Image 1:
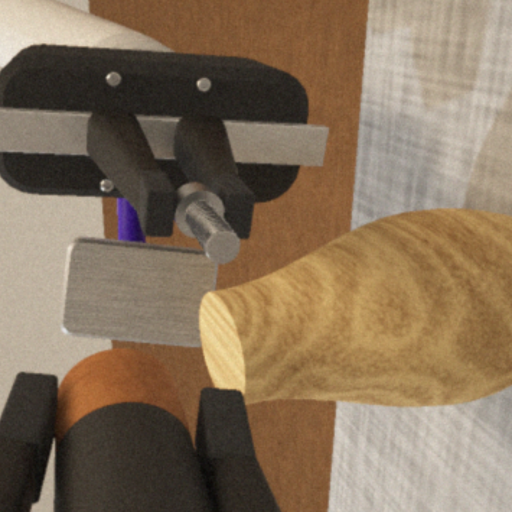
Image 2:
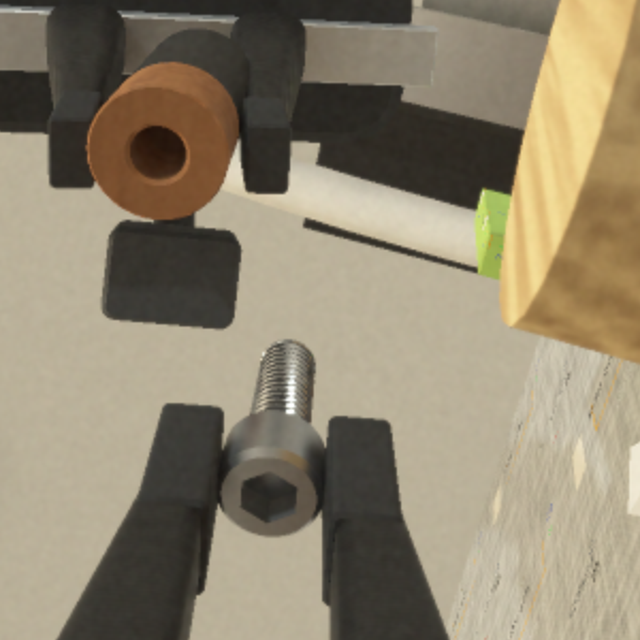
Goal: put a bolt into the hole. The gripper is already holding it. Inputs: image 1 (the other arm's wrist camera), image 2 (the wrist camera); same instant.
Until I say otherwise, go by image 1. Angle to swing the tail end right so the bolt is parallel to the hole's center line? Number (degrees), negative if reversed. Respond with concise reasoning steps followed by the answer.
Tip at [223, 248]
20 mm back along its center line: [200, 215]
If it were straight, that would be at [203, 215]
The difference has a component of 2.2 px left
At about 4.08 px/mm, that's 2.2 / 4.08 = 0.5 mm
Its tail end leans asin(0.5 / 20) = 1° that way, so its tip points right
Final answer: 1

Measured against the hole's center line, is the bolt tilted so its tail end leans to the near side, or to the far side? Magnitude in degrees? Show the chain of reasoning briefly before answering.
Tip at [223, 248]
20 mm back along its center line: [200, 215]
If it were straight, that would be at [203, 215]
The difference has a component of 0.7 px to the near side
At about 3.77 px/mm, that's 0.7 / 3.77 = 0.2 mm
Its tail end leans asin(0.2 / 20) = 1° that way, so its tip points to the far side
Final answer: 1° to the near side

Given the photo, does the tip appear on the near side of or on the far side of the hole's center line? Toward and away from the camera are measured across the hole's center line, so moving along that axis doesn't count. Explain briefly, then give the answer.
Image 1: tip at [223, 248], hole at [117, 400]
Image 2: tip at [288, 362], hole at [157, 154]
Let g be the gap along the axis, d the offset away from image 1's camera, and s the offset to the right in image 1
s ≈ 29.9 mm
In image 1 it looks 27.2 mm out along the axis: 0.6 g - 0.78 d + 0.16 s = 27.2
In image 2 it looks 16.2 mm out along the axis: 0.37 g - 0.93 d - 0.09 s = 16.2
Solving: g = 22.7 mm, d = -11.3 mm
Final answer: Near side
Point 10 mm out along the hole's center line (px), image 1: [112, 369]
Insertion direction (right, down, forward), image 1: [0.12, 0.32, -0.94]
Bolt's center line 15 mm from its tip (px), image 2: [279, 425]
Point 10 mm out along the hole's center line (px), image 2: [144, 176]
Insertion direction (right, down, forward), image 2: [0.06, -0.32, 0.95]
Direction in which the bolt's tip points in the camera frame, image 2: [0.09, -0.32, 0.94]
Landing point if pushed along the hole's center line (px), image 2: [295, 291]
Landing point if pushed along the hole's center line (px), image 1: [253, 295]
